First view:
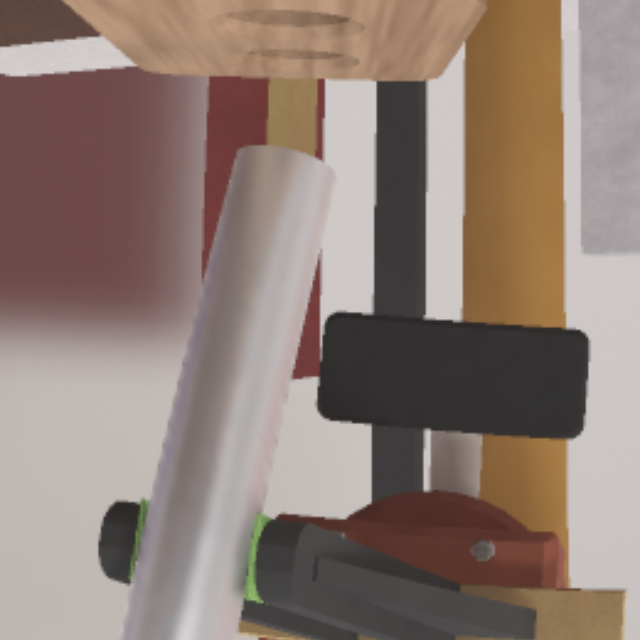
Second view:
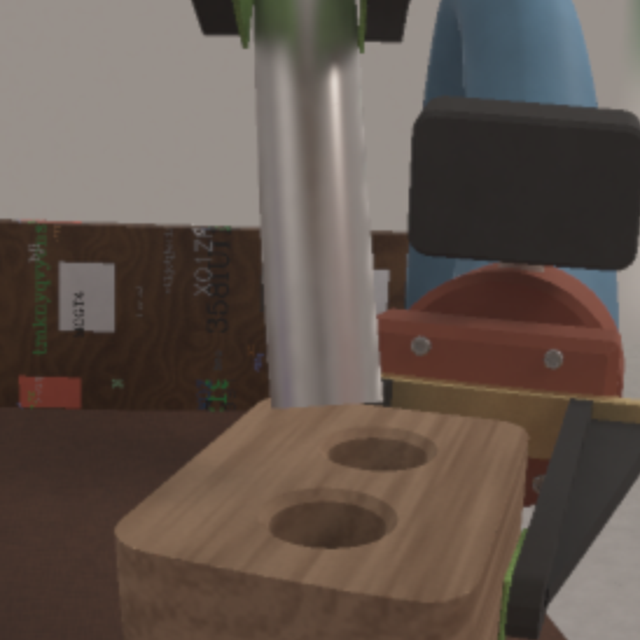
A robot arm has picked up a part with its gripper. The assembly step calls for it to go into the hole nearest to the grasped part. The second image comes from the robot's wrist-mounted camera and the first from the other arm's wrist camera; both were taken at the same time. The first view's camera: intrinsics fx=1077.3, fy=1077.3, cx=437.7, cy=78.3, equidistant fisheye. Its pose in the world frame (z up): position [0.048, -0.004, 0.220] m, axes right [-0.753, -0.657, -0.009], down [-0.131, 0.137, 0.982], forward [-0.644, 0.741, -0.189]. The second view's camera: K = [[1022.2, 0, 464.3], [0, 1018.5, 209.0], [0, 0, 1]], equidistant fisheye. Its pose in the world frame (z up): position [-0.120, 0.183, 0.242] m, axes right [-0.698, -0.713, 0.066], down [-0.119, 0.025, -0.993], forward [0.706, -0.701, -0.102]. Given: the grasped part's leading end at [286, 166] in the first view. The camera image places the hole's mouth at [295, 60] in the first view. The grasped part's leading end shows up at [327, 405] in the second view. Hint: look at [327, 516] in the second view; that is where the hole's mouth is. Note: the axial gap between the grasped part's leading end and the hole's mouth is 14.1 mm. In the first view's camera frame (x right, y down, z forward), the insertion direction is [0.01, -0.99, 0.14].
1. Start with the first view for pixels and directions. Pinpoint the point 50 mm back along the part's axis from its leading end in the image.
[196, 552]
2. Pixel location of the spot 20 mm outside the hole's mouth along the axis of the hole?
[290, 213]
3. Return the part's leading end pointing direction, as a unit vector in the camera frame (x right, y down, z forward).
[0.17, -0.88, 0.44]
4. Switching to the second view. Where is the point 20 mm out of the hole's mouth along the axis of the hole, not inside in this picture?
[330, 361]
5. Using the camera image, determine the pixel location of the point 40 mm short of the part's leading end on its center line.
[308, 82]
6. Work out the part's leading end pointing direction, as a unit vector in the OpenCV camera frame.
[0.08, 0.98, -0.18]
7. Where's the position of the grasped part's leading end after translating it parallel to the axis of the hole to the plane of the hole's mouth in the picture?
[325, 511]
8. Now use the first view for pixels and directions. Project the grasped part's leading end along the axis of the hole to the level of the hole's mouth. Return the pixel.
[289, 59]
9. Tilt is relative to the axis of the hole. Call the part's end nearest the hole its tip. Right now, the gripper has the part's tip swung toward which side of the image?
Right
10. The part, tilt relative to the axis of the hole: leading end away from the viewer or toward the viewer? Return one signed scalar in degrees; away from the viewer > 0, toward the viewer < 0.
+17
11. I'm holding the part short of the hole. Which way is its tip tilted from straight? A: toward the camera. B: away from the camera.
B
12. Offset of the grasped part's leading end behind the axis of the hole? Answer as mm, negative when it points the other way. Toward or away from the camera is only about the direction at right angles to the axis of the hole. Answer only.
-1.2
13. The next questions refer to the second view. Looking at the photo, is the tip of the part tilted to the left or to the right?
To the right.
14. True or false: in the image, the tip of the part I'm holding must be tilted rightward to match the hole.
False
